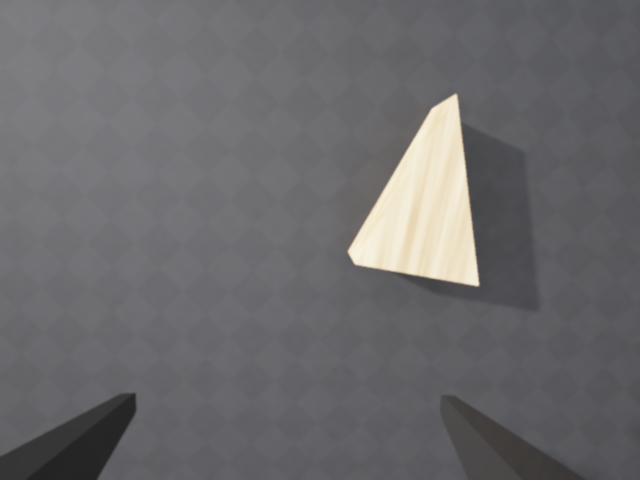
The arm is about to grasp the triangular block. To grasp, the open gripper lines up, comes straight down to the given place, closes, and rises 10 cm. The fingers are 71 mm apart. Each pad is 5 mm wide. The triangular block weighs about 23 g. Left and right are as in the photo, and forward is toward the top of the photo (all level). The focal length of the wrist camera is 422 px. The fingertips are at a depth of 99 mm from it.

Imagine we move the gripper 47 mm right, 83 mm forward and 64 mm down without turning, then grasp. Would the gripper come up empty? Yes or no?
No
